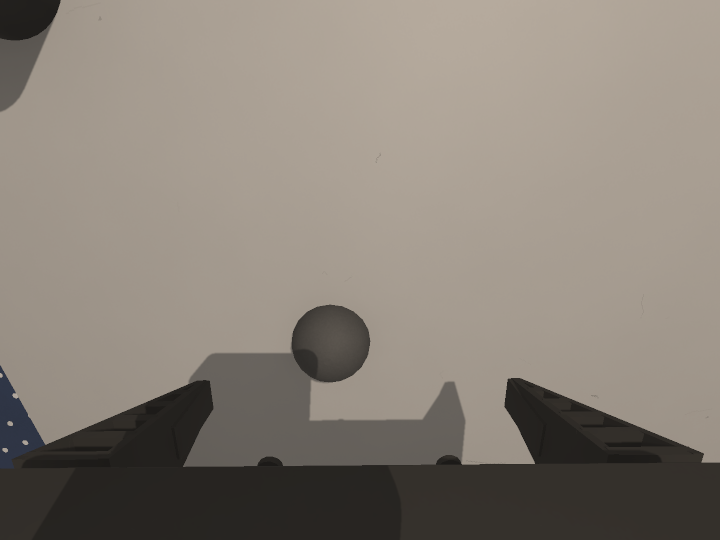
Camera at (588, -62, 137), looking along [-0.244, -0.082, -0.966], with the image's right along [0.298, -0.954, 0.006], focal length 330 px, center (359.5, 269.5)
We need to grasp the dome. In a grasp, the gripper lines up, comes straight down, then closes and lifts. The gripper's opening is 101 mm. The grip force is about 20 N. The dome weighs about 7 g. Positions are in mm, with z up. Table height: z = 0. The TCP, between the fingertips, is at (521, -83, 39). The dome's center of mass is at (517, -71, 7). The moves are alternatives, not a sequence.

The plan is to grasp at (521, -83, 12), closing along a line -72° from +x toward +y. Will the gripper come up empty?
Yes.

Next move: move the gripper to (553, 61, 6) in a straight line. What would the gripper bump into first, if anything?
Nothing
